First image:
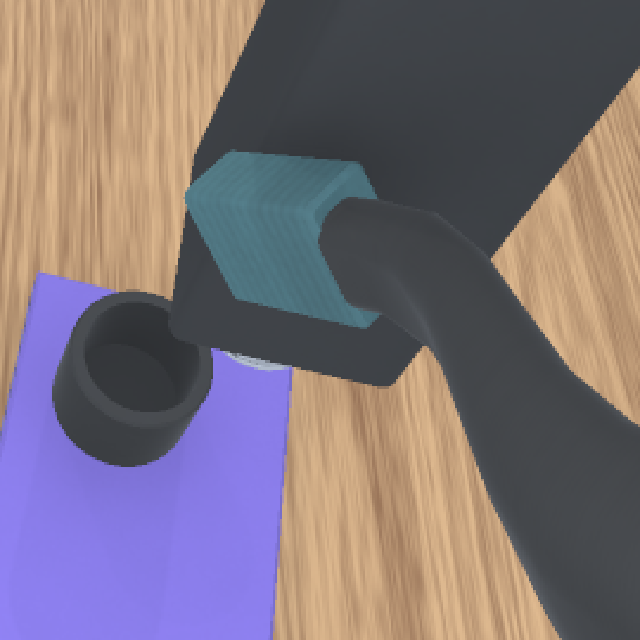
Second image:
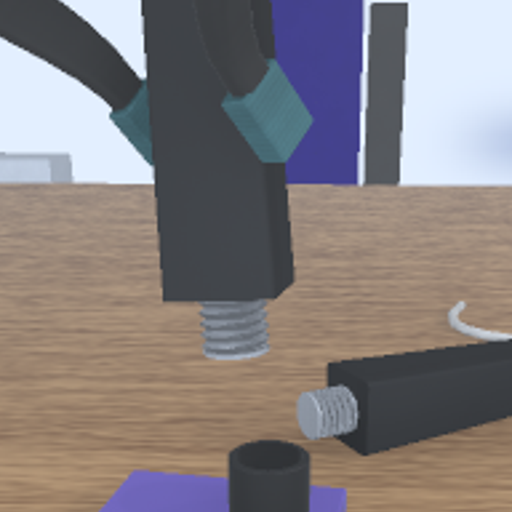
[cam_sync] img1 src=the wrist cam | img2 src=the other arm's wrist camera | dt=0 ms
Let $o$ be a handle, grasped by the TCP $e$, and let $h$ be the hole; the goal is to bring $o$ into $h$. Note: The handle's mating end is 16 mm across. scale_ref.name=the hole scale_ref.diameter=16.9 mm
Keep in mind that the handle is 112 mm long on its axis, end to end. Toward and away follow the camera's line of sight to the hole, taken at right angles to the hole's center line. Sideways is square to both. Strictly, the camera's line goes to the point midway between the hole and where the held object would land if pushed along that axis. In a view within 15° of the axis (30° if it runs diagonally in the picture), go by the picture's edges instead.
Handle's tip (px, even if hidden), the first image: (261, 311)
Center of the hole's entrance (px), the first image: (142, 355)
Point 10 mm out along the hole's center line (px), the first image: (158, 324)
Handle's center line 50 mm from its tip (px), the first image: (393, 89)
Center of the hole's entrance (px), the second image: (268, 455)
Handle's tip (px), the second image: (236, 352)
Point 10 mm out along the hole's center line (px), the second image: (268, 418)
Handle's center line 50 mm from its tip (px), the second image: (218, 122)
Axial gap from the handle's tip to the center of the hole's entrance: 3.0 cm
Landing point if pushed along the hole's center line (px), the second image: (239, 468)
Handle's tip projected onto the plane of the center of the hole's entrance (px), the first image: (199, 407)
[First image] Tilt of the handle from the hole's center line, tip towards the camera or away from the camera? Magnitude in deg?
Away, 5 degrees
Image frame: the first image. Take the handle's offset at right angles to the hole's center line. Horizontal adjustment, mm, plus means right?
-10 mm
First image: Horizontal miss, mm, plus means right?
10 mm
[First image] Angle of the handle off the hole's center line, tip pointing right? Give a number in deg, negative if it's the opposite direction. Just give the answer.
1
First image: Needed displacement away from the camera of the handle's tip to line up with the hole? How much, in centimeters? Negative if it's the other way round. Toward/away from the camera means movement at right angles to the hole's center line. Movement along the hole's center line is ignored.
0.2
